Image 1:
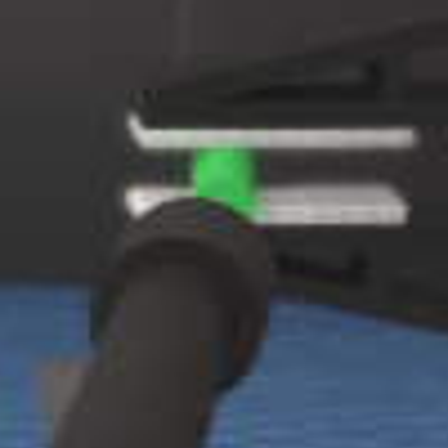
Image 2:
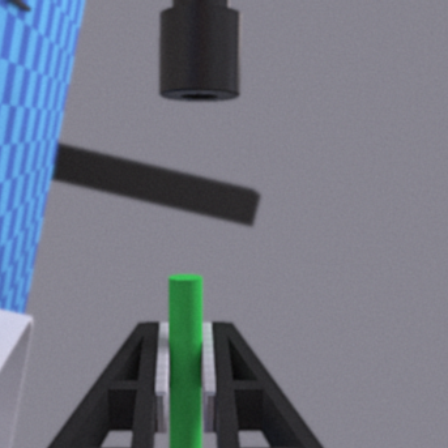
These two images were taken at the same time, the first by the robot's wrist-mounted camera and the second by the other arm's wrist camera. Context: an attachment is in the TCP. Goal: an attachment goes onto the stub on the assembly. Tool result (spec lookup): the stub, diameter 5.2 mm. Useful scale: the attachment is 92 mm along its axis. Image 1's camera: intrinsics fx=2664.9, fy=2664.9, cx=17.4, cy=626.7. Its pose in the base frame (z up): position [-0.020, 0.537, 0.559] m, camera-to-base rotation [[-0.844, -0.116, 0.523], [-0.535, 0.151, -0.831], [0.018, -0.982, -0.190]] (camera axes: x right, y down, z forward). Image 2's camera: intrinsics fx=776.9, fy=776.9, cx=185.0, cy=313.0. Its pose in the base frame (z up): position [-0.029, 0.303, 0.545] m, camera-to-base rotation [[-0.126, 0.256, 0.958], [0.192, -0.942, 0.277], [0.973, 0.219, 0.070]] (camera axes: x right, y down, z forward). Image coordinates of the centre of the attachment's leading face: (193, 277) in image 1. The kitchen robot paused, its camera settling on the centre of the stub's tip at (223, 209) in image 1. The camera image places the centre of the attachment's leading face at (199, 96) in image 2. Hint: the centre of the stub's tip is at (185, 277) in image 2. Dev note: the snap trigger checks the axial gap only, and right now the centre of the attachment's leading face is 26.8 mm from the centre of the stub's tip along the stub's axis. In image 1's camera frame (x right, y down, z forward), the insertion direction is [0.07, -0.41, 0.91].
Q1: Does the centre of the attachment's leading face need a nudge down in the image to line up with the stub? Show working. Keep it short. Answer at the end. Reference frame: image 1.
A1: Leading end at (193, 277), stub at (223, 209)
Gap along the axis ≈ 26.8 mm
Pushed straight on, it lands at (196, 183)
Its miss has a component of 25.4 px up in the image
Scale that way ≈ 11.94 px/mm
Offset = 25.4 / 11.94 = 2.1 mm
So: Yes
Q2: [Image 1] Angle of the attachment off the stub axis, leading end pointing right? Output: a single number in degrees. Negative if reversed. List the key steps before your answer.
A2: Leading end at (193, 277)
30 mm back along its center line: (143, 408)
If it were straight, that would be at (190, 416)
The difference has a component of 47.4 px left
At about 16.03 px/mm, that's 47.4 / 16.03 = 3.0 mm
Its tail end leans asin(3.0 / 30) = 6° that way, so its leading end points right
So: +6
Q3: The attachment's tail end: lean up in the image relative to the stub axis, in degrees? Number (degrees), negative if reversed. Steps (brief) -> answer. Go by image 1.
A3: Leading end at (193, 277)
30 mm back along its center line: (143, 408)
If it were straight, that would be at (190, 416)
The difference has a component of 6.6 px up in the image
At about 15.14 px/mm, that's 6.6 / 15.14 = 0.4 mm
Its tail end leans asin(0.4 / 30) = 1° that way, so its leading end points down in the image
So: +1
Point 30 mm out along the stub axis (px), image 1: (225, 320)
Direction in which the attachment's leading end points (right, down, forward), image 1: [0.17, -0.39, 0.91]
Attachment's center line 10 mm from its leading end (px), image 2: (200, 26)
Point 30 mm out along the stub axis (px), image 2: (185, 72)
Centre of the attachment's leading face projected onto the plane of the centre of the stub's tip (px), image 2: (198, 274)
